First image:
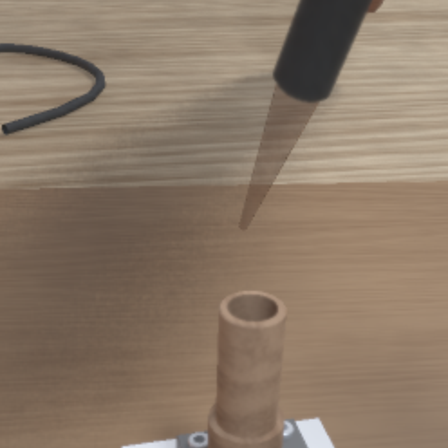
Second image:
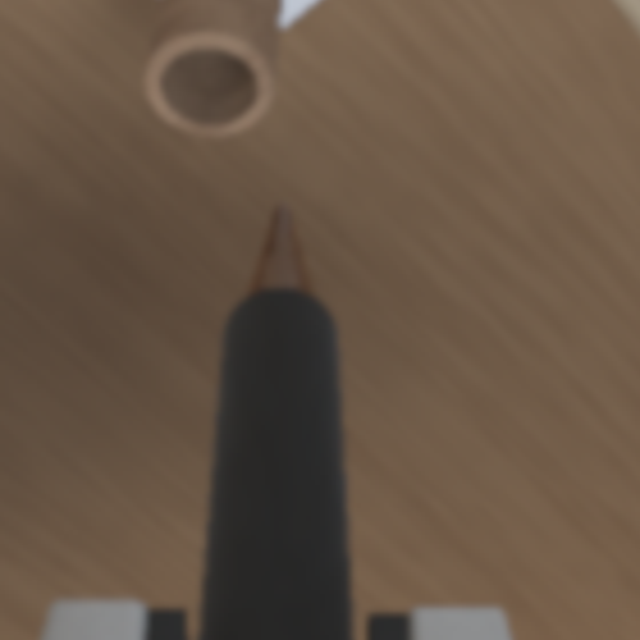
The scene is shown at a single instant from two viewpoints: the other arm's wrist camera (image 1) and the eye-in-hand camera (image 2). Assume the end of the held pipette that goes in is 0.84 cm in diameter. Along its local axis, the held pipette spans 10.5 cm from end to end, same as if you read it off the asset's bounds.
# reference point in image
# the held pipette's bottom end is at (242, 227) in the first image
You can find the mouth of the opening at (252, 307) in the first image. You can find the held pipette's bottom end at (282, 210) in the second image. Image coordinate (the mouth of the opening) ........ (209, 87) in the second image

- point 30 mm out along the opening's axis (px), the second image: (185, 250)
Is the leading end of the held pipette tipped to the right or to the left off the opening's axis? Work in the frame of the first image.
left
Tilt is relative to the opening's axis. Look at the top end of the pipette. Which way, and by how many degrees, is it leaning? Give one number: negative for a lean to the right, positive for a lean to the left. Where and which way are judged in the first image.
-15.7°
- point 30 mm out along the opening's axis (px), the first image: (259, 187)
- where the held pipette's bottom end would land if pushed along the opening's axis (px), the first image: (237, 331)
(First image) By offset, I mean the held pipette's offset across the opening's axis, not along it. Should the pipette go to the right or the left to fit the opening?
It should go to the right.
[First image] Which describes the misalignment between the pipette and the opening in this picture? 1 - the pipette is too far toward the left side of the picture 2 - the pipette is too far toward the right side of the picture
1
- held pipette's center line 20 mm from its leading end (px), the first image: (275, 146)
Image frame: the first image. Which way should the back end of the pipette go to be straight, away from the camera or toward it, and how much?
Away from the camera, 12.6 degrees.
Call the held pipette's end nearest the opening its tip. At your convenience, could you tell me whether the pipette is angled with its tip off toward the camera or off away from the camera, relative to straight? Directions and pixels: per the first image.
Away
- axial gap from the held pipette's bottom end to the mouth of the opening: 25.6 mm
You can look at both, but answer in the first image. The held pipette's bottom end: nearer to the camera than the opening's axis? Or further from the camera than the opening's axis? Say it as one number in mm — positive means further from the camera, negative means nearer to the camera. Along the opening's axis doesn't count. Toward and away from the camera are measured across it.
-10.2
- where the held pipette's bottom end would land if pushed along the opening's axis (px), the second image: (294, 74)
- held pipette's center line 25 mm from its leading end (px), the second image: (281, 302)
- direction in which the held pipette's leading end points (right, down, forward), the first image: [-0.28, 0.61, 0.74]
